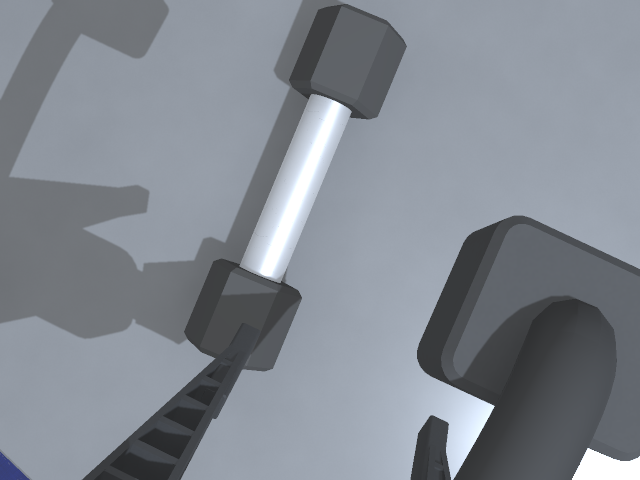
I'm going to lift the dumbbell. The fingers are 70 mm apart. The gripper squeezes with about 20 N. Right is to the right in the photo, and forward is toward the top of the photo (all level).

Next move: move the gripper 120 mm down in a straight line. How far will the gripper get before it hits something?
About 104 mm
